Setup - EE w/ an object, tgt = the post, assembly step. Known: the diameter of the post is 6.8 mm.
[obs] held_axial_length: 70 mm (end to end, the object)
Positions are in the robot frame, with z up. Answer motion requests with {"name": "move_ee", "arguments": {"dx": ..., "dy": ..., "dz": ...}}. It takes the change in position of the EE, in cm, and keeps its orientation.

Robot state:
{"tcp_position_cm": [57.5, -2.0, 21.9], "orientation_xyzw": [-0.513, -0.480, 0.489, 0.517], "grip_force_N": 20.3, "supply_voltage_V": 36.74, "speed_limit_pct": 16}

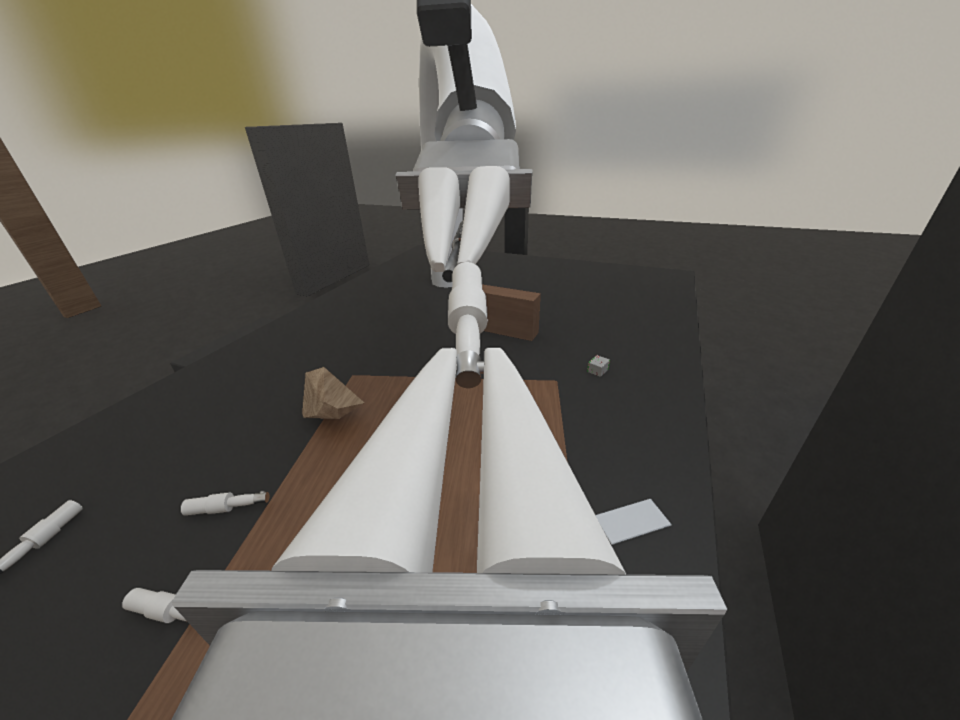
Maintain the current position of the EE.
{"name": "move_ee", "arguments": {"dx": 0.0, "dy": 0.0, "dz": 0.0}}

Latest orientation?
[-0.513, -0.480, 0.489, 0.517]
